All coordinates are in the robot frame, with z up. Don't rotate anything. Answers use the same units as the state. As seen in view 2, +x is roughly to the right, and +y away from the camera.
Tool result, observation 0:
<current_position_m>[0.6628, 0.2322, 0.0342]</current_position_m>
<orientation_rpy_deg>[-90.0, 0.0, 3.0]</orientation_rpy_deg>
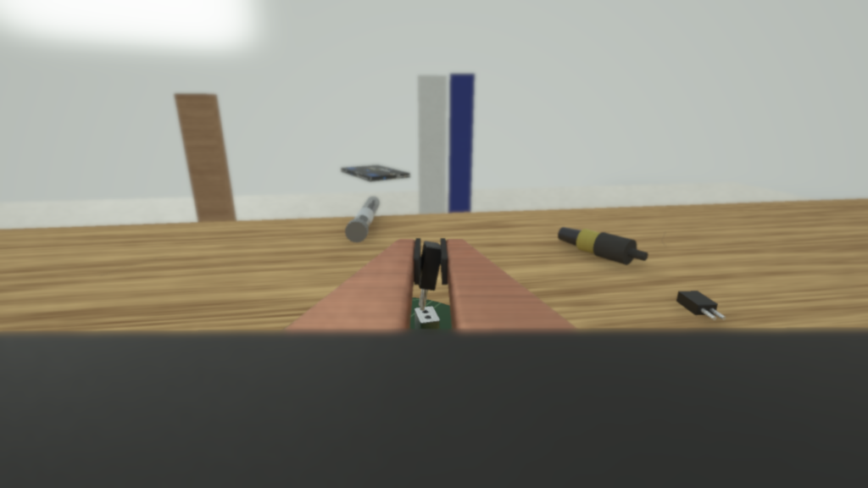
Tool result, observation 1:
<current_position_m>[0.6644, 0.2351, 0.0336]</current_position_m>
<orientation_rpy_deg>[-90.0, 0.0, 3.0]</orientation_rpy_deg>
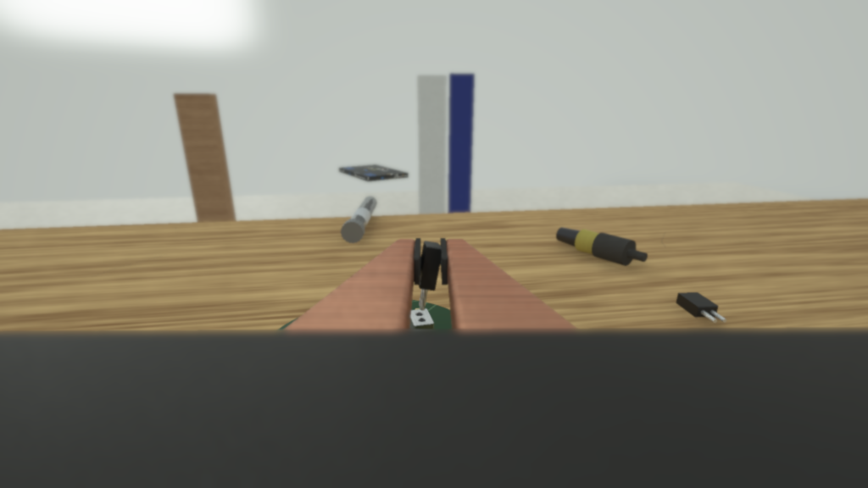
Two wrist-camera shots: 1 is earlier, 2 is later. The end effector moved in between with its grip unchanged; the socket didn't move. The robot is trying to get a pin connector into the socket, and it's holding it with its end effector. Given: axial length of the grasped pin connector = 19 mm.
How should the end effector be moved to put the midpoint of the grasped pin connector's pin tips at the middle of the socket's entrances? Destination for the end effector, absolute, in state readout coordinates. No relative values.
[0.6640, 0.2367, 0.0297]

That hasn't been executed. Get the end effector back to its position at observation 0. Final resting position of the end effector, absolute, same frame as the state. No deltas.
[0.6628, 0.2322, 0.0342]

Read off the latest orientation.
[-90.0, 0.0, 3.0]
